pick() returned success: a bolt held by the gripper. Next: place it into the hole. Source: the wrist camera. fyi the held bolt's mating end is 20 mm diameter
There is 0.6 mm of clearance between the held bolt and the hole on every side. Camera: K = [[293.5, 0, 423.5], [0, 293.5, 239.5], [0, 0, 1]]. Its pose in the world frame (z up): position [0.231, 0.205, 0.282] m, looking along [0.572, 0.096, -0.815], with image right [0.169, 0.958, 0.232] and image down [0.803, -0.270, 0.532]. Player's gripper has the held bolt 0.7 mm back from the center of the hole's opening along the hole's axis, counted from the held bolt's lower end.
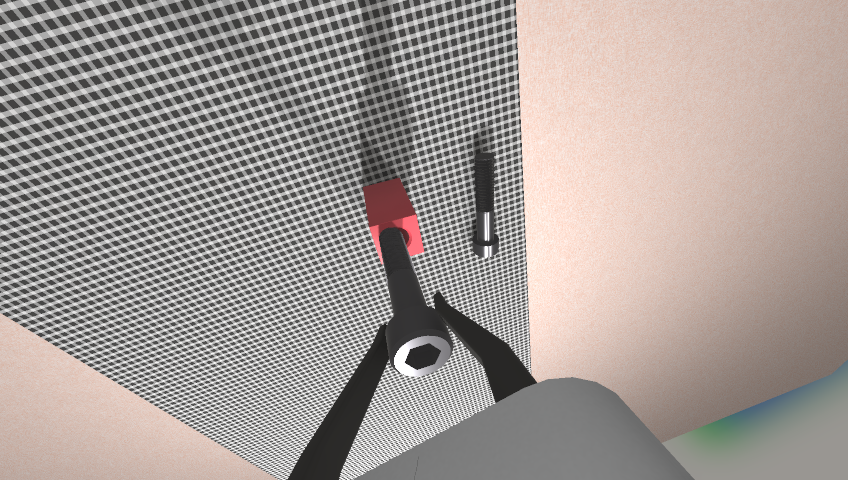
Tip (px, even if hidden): [390, 237]
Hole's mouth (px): [397, 239]
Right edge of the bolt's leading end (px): [401, 234]
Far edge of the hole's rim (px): [399, 250]
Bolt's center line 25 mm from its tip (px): [395, 253]
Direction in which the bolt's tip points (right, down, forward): [-0.22, -0.48, 0.85]
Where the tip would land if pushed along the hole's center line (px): [390, 237]
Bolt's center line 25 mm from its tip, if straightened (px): [395, 255]

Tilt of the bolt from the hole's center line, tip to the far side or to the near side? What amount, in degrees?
4° to the far side

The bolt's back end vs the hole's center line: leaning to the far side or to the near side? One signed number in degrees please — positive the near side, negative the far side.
4

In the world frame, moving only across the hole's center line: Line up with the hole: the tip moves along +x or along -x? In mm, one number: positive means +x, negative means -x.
4.3

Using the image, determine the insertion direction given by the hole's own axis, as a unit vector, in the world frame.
[0.00, 0.00, -1.00]

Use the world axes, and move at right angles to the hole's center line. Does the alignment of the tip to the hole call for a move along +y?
Yes

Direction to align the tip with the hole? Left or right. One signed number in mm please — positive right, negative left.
4.4

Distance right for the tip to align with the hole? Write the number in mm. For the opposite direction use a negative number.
4.4

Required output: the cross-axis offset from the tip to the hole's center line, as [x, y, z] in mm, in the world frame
[4.3, 4.4, 0.0]

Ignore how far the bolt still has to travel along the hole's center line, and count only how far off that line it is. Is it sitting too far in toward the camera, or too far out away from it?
Too far in toward the camera

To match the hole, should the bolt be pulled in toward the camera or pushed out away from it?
Pushed out
